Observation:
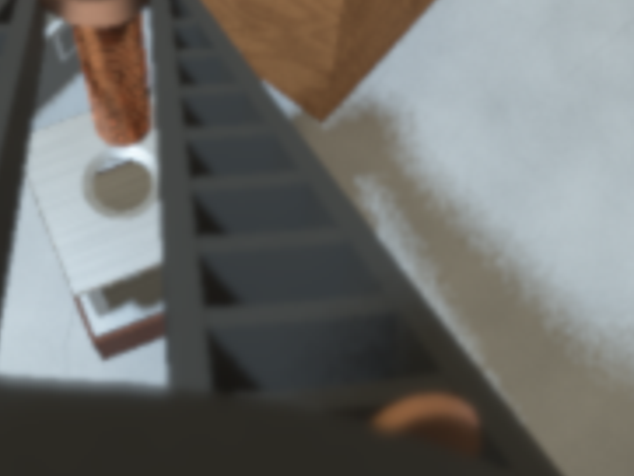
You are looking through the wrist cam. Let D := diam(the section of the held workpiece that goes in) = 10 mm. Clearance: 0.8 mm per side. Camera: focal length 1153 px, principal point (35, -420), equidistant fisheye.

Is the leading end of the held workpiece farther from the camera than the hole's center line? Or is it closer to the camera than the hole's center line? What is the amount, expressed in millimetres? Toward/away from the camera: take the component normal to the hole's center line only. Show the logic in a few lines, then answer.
Tip at (124, 123), hole at (122, 182)
Gap along the axis ≈ 33.3 mm
Pushed straight in, it lands at (139, 186)
Its miss has a component of 7.9 px closer to the camera
Scale that way ≈ 4.72 px/mm
Offset = 7.9 / 4.72 = 1.7 mm
=> closer, 1.7 mm

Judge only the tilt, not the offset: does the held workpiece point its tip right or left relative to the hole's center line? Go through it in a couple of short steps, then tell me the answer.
Tip at (124, 123)
30 mm back along its center line: (111, 44)
If it were straight, that would be at (105, 47)
The difference has a component of 6.7 px right
At about 6.92 px/mm, that's 6.7 / 6.92 = 1.0 mm
Its rear end leans asin(1.0 / 30) = 2° that way, so its tip points left
=> left

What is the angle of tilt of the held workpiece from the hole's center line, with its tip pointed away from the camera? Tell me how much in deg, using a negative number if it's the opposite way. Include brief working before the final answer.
If it were straight, the held workpiece would be seen about 23° from end-on
It's seen about 23° from end-on
Its rear end leans 23 - 23 = 0°
=> 0

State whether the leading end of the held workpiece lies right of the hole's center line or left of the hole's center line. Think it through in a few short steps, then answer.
Tip at (124, 123), hole at (122, 182)
Gap along the axis ≈ 33.3 mm
Pushed straight in, it lands at (139, 186)
Its miss has a component of 16.0 px right
Scale that way ≈ 5.26 px/mm
Offset = 16.0 / 5.26 = 3.0 mm
=> right
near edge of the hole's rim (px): (129, 208)
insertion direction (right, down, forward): [0.15, 0.75, 0.64]
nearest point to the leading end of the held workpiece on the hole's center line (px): (103, 119)
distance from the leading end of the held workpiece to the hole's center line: 3.5 mm
